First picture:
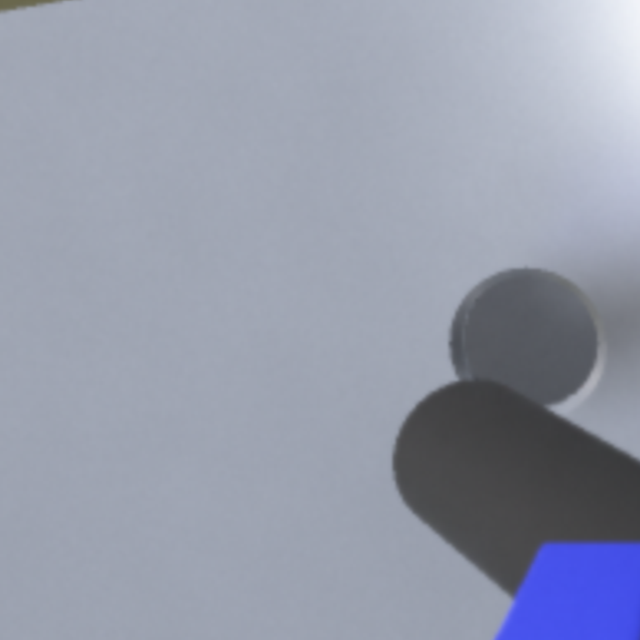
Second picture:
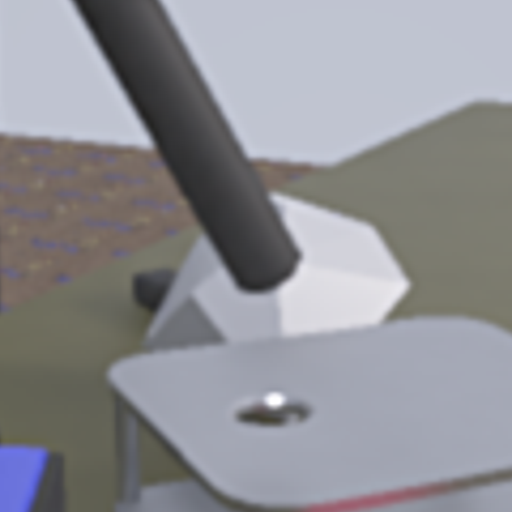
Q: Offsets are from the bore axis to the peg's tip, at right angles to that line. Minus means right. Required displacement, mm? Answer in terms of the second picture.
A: 1 mm

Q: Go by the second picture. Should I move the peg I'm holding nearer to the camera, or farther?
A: I should move it nearer.

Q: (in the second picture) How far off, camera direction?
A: 5 mm too far from the camera.

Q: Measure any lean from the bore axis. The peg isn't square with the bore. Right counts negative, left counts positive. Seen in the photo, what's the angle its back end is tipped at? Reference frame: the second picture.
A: 28°

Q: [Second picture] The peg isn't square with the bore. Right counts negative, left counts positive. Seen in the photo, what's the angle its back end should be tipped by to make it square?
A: -28°

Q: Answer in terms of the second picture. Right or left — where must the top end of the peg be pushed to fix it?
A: It must be pushed to the right.

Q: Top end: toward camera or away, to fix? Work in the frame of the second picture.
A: away
